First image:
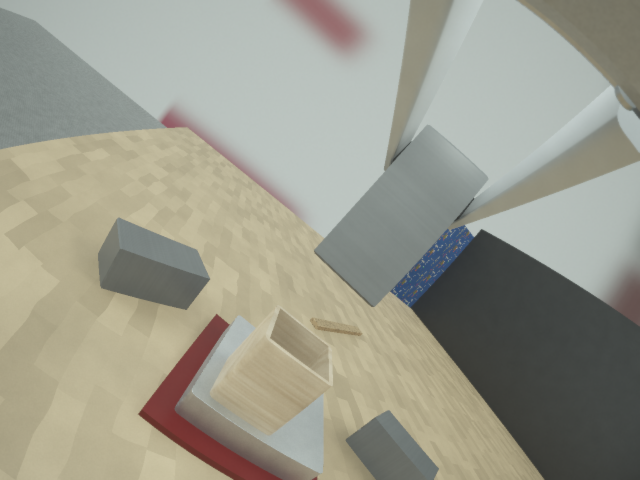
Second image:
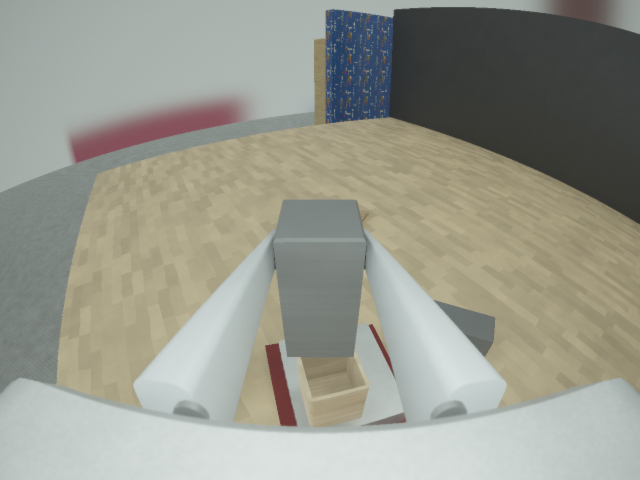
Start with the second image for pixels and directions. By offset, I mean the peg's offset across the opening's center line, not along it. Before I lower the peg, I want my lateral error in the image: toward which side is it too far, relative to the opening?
The left.

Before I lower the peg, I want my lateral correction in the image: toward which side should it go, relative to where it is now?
The right.

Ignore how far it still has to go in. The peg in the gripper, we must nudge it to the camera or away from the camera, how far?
Away from the camera, 2.1 mm.

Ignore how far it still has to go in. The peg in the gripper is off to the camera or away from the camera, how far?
To the camera, 2.1 mm.

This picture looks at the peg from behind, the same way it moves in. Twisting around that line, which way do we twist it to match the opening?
Counterclockwise.

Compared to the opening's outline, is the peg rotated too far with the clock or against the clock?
with
